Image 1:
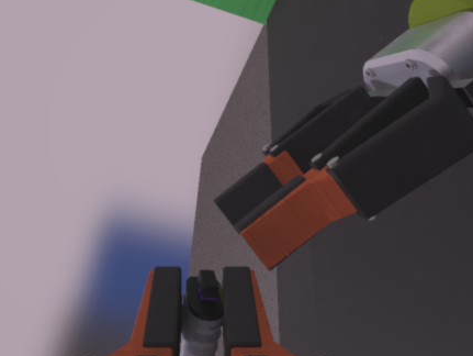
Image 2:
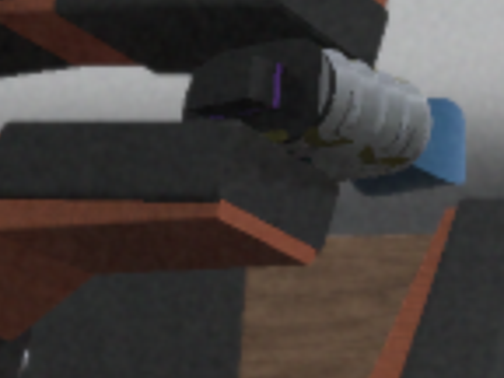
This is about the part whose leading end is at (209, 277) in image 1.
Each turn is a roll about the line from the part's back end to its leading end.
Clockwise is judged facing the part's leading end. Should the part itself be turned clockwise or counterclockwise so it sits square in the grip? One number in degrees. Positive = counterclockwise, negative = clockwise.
-9.4
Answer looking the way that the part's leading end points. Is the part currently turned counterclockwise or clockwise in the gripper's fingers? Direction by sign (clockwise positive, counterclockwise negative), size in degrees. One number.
9.4
